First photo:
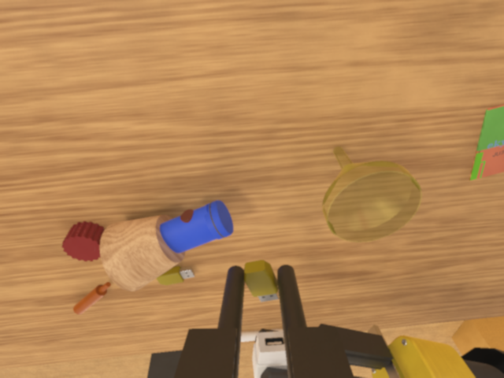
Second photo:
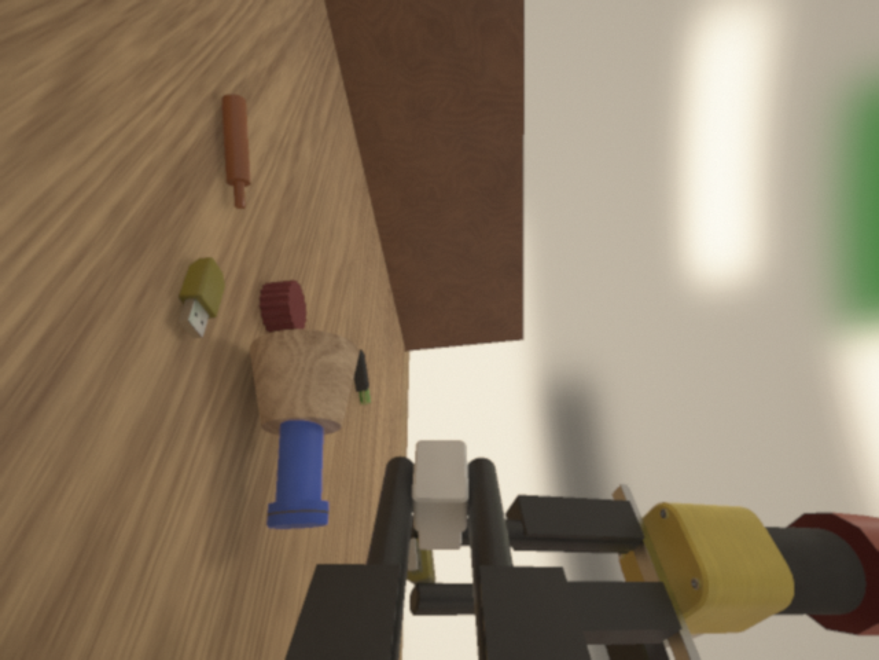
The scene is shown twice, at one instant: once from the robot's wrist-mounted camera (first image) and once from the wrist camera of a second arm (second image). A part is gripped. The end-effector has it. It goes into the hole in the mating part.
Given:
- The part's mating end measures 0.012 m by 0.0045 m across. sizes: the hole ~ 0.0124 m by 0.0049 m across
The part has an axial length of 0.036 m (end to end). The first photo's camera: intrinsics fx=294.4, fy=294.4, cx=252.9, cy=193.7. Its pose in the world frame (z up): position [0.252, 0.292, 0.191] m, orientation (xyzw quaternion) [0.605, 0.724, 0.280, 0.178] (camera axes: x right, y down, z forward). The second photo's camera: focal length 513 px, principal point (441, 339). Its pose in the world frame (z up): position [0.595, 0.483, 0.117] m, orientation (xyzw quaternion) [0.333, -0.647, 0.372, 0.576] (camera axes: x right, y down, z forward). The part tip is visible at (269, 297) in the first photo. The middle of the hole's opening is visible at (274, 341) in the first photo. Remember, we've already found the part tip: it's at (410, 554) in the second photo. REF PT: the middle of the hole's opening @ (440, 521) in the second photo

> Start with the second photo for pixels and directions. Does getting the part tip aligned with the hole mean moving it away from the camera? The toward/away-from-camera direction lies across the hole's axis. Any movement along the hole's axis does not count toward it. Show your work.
The second photo: tip at (410, 554), hole at (440, 521)
The first photo: tip at (269, 297), hole at (274, 341)
Let g be the gap along the axis, d the offset away from the second photo's camera, and s the offset to the right in the second photo
s ≈ -11.5 mm
In the second photo it looks 12.5 mm out along the axis: 0.54 g - 0.84 d - 0.05 s = 12.5
In the first photo it looks -7.5 mm across the axis (right is positive): -0.97 d + 0.26 s = -7.5
Solving: g = 29.3 mm, d = 4.6 mm
So: no
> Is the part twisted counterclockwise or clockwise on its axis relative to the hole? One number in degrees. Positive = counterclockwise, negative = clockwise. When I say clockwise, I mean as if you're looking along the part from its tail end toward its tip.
-7
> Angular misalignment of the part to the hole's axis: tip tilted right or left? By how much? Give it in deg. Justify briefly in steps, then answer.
Tip at (410, 554)
30 mm back along its center line: (423, 565)
If it were straight, that would be at (412, 590)
The difference has a component of 10.5 px right
At about 2.23 px/mm, that's 10.5 / 2.23 = 4.7 mm
Its tail end leans asin(4.7 / 30) = 9° that way, so its tip points left
So: 9° left
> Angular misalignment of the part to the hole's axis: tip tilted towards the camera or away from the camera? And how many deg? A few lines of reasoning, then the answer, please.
Tip at (410, 554)
30 mm back along its center line: (423, 565)
If it were straight, that would be at (412, 590)
The difference has a component of 21.9 px away from the camera
At about 2.18 px/mm, that's 21.9 / 2.18 = 10.0 mm
Its tail end leans asin(10.0 / 30) = 19° that way, so its tip points towards the camera
So: 19° towards
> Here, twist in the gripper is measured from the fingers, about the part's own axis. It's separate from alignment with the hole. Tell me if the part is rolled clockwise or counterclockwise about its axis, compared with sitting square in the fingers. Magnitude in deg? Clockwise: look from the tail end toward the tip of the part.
1° counterclockwise
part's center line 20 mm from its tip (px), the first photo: (261, 281)
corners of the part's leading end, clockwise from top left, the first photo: (260, 295), (278, 293), (278, 299), (260, 302)
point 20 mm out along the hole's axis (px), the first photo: (277, 322)
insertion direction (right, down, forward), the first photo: [-0.06, 0.85, 0.52]
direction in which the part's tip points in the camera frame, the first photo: [0.27, 0.72, 0.64]
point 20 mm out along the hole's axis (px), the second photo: (439, 551)
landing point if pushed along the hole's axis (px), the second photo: (408, 511)
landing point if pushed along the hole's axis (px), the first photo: (265, 326)
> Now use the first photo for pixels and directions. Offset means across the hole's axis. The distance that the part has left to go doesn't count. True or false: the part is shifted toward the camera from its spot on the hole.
False
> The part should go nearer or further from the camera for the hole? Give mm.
Nearer, 10.1 mm.
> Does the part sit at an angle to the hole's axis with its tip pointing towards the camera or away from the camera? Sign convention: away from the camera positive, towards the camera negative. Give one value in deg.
14
